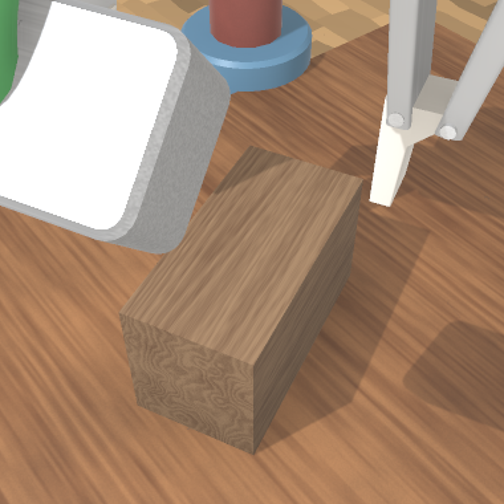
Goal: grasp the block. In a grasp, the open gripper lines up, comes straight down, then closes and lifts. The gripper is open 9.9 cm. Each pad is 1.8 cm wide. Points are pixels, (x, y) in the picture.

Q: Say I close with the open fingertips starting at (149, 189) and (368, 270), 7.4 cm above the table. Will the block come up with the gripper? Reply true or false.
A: false
